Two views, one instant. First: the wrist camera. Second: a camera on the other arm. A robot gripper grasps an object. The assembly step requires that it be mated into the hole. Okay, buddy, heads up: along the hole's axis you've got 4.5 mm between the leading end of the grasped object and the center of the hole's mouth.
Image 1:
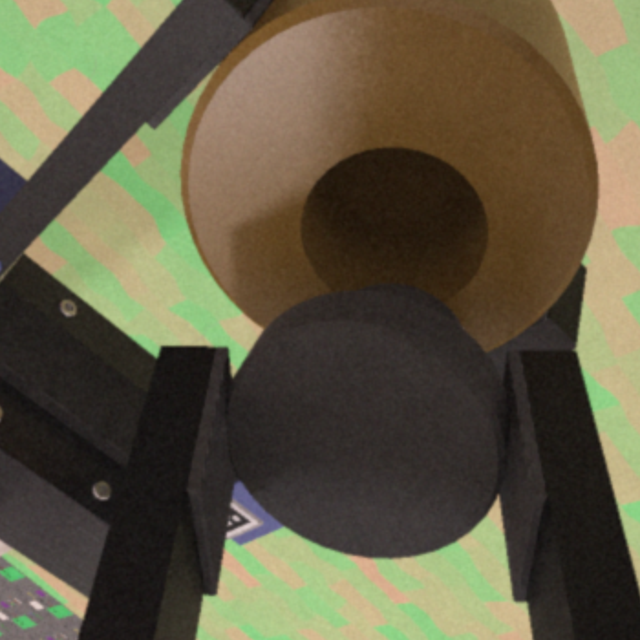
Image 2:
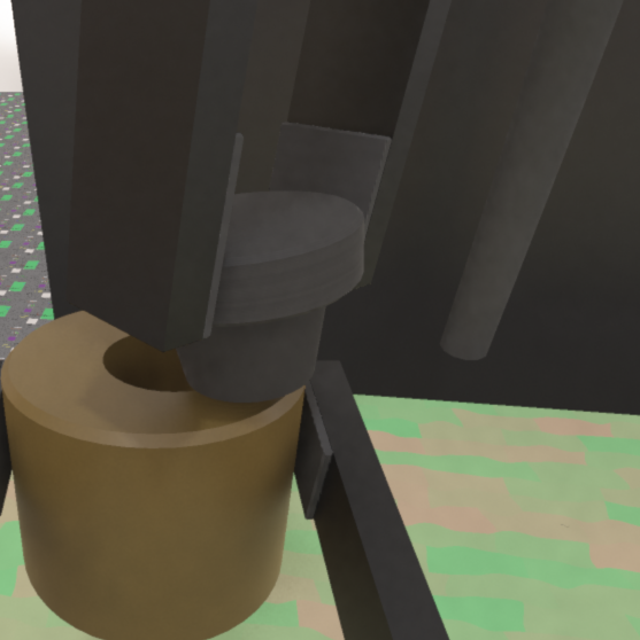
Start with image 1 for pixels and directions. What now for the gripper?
Tilt the object's back end 7° to the right and 5° further from the camera, pivoting on its leading end. Shift the object 3.0 mm to the left and 20.6 mm nearer to the camera. Then push it straight in.
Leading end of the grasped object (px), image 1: [395, 348]
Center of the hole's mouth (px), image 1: [393, 234]
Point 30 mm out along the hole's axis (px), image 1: [378, 334]
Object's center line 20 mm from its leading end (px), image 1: [373, 410]
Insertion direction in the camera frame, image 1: [0.12, -0.57, 0.81]
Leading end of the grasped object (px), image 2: [248, 368]
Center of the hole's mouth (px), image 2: [171, 357]
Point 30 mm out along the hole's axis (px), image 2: [173, 231]
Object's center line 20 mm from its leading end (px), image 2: [241, 278]
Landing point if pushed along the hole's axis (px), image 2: [246, 386]
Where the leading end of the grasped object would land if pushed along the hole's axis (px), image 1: [397, 334]
